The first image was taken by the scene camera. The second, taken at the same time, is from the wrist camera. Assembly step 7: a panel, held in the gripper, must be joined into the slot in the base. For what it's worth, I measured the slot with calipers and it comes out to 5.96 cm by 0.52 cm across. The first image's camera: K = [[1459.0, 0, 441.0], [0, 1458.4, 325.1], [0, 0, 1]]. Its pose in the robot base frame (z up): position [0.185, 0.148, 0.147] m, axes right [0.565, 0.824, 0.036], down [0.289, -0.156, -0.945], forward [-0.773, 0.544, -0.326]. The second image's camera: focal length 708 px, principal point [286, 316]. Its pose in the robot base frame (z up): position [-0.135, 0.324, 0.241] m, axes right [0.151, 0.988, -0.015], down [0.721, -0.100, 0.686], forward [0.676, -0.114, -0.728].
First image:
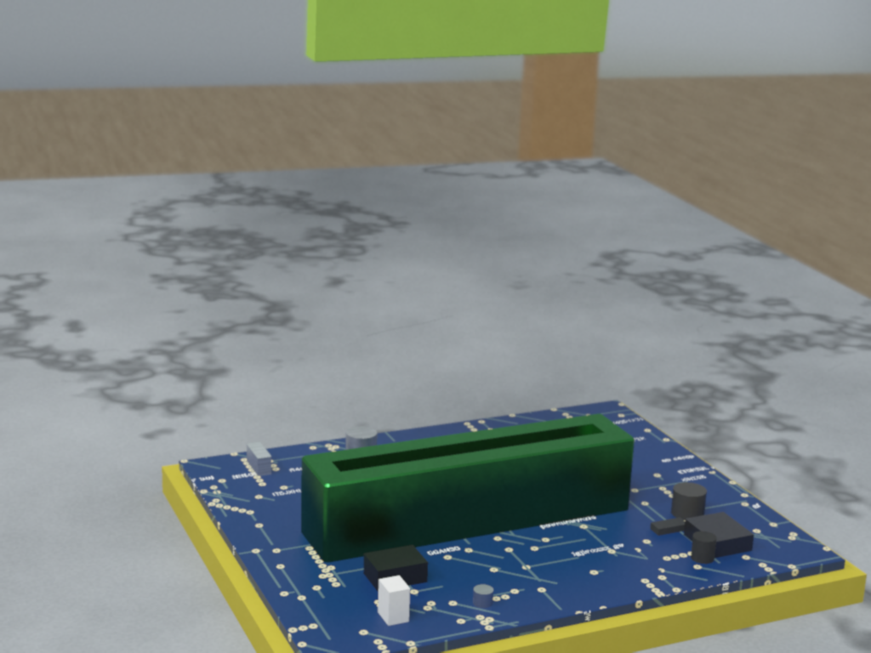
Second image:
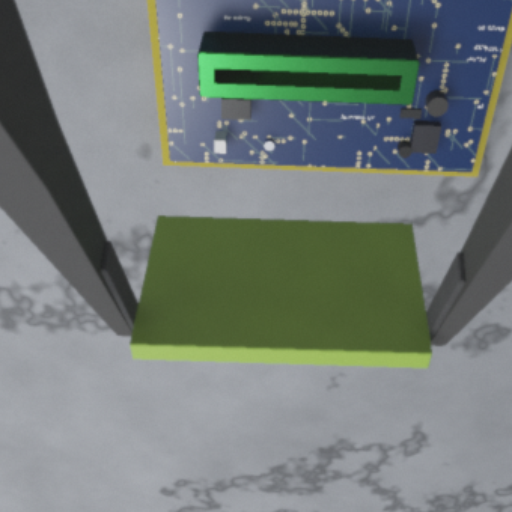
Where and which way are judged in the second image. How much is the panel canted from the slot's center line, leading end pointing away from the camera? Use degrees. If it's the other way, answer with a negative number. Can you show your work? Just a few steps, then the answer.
If it were straight, the panel would be seen about 36° from end-on
It's seen about 40° from end-on
Its back end leans 40 - 36 = 4° away from the camera, so its leading end points toward the camera
So: -4
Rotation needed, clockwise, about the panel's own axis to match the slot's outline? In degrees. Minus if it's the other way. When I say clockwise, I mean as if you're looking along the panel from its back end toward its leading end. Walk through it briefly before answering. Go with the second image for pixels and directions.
Across its leading end, its midline runs from [159, 222] to [410, 230]
Matched to the slot, that would run from [158, 222] to [410, 231]
So it's rolled about 0°
So: 0
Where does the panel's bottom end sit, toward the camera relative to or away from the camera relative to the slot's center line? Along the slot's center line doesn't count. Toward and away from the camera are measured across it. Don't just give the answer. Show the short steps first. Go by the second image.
The second image: leading end at [284, 226], slot at [307, 79]
The first image: leading end at [460, 54], slot at [472, 446]
Let g be the gap along the axis, d the offset away from the second image's camera, and s the offset to the right in the second image
s ≈ -5.9 mm
In the second image it looks 32.6 mm out along the axis: 0.42 g + 0.91 d + 0.03 s = 32.6
In the first image it looks 72.7 mm out along the axis: 0.92 g - 0.35 d + 0.19 s = 72.7
Solving: g = 79.9 mm, d = -0.9 mm
So: toward
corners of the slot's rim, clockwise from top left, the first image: [331, 461], [592, 423], [604, 432], [340, 471]
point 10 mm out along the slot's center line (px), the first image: [474, 401]
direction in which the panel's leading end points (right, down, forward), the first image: [-0.07, 0.92, 0.39]
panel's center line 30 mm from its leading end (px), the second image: [282, 321]
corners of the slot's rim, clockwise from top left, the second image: [213, 68], [402, 75], [399, 90], [214, 83]
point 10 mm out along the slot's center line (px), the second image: [307, 94]
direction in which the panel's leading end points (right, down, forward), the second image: [0.02, -0.74, 0.67]
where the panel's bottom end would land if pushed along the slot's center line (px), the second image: [289, 76]
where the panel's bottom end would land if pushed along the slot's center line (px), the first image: [444, 448]
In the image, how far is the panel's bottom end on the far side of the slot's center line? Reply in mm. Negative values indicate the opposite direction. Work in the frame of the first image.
-1.8
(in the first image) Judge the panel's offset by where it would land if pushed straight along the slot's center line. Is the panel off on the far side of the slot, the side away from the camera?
No
